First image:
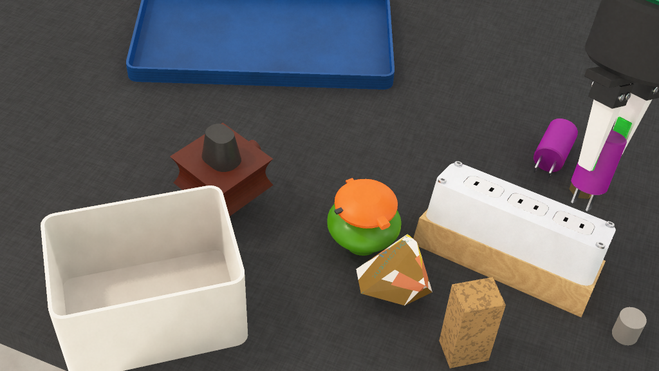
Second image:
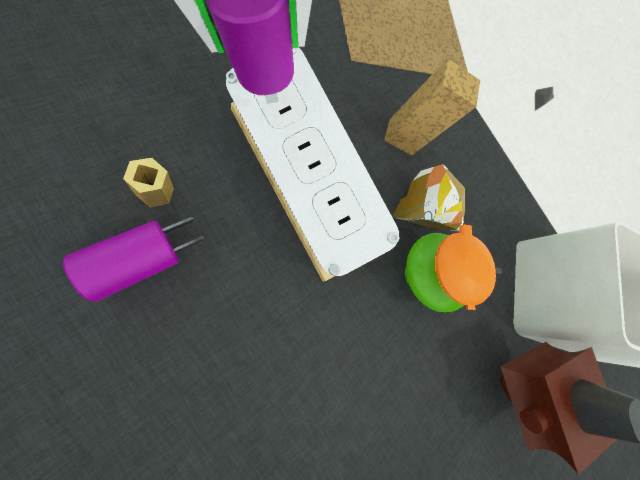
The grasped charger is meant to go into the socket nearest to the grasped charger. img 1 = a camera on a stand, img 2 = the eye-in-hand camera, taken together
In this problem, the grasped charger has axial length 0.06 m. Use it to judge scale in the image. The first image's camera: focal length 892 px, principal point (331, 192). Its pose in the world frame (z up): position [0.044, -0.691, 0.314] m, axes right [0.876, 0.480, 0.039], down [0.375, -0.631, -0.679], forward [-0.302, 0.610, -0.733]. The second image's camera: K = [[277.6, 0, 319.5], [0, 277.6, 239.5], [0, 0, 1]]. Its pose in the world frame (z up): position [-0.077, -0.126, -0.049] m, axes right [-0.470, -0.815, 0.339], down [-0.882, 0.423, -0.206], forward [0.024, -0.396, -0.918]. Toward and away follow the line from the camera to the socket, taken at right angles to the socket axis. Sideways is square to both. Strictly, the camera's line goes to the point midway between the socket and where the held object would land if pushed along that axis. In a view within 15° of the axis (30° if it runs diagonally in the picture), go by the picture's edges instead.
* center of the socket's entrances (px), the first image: (573, 222)
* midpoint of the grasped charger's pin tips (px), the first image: (580, 205)
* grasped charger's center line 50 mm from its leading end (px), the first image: (603, 147)
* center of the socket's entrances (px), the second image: (280, 100)
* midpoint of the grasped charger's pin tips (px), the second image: (270, 90)
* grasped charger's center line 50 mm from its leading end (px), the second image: (250, 9)
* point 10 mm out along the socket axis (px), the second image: (278, 90)
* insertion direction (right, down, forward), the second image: [-0.04, 0.05, 1.00]
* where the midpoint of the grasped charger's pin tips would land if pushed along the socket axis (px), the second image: (273, 103)
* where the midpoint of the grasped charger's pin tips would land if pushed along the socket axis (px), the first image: (575, 220)

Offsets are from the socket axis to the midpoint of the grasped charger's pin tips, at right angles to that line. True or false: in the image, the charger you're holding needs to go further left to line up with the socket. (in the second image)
False

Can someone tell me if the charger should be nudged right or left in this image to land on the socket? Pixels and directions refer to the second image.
It should be nudged right.

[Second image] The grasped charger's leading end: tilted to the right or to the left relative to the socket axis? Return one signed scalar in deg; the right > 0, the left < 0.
0

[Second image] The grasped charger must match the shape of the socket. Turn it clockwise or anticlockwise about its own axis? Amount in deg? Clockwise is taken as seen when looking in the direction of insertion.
anticlockwise, 17 deg

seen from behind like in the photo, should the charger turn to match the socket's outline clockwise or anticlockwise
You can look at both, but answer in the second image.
anticlockwise

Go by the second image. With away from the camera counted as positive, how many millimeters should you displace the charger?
1.1 mm

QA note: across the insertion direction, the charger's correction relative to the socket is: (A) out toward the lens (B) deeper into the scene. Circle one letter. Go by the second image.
B

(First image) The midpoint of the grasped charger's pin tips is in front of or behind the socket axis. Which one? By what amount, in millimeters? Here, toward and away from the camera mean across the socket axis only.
behind, 4.3 mm

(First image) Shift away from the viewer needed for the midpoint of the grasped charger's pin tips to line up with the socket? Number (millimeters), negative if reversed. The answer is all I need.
-4.3
